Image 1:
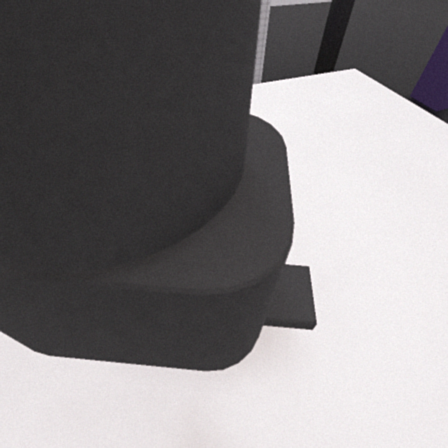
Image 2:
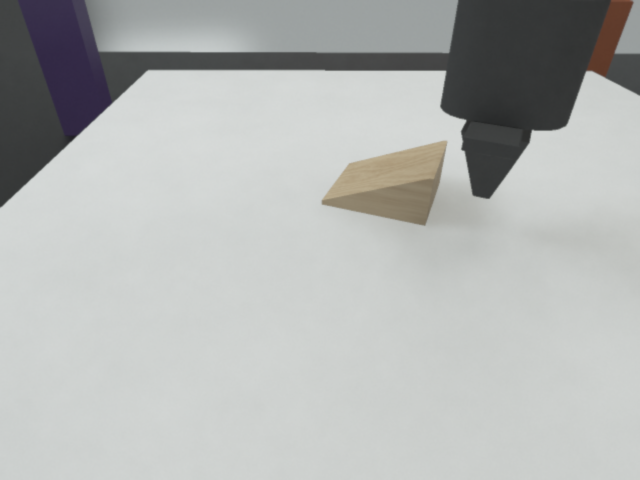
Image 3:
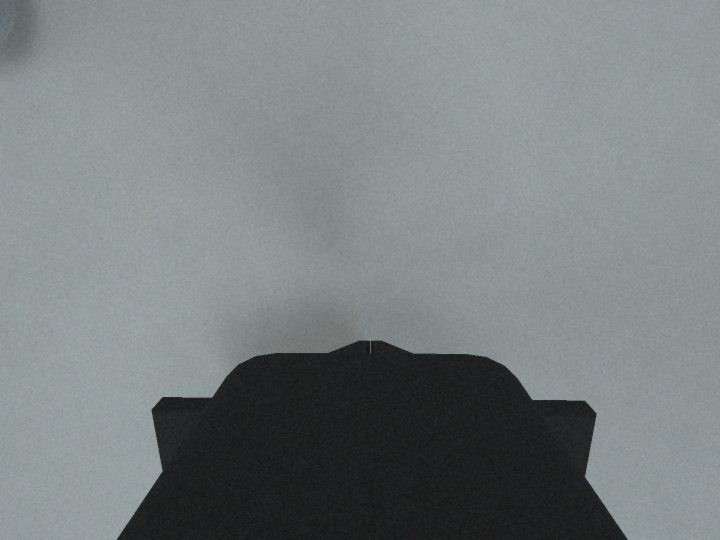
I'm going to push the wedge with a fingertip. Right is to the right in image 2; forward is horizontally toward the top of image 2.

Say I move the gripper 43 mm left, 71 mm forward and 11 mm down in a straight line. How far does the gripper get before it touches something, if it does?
About 25 mm
